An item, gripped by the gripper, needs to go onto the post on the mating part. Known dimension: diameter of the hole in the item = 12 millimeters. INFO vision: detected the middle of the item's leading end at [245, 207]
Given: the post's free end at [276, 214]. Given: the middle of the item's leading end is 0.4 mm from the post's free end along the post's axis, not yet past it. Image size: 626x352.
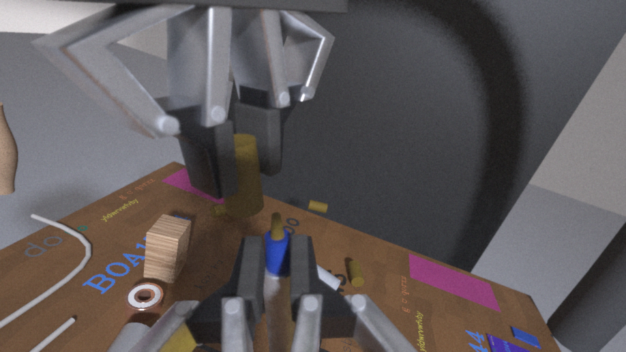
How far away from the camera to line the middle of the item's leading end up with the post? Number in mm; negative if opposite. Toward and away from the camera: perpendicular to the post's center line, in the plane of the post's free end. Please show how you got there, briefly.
Leading end at [245, 207], post at [276, 214]
Gap along the axis ≈ 0.4 mm
Pushed straight on, it lands at [245, 208]
Its miss has a component of 9.1 px away from the camera
Scale that way ≈ 1.36 px/mm
Offset = 9.1 / 1.36 = 6.7 mm
Answer: -6.7

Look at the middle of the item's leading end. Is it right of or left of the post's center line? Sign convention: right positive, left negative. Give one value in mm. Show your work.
Leading end at [245, 207], post at [276, 214]
Gap along the axis ≈ 0.4 mm
Pushed straight on, it lands at [245, 208]
Its miss has a component of 30.0 px left
Scale that way ≈ 2.58 px/mm
Offset = 30.0 / 2.58 = 11.6 mm
Answer: -11.6

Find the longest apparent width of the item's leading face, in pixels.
39 px

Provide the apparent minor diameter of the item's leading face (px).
19 px

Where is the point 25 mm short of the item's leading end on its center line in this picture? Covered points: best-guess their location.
[235, 149]

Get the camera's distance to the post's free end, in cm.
12.5 cm

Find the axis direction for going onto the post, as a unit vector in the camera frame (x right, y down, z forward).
[0.00, 0.90, 0.44]

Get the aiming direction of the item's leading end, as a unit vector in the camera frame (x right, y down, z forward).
[0.04, 0.89, 0.45]

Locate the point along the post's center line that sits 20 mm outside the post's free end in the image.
[272, 167]
